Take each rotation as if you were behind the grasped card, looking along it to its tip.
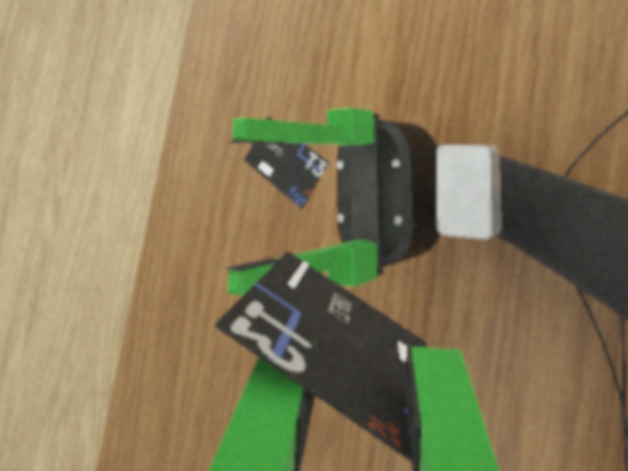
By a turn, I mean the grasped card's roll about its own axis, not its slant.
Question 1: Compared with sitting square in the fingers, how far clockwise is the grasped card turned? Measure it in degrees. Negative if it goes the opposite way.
+28
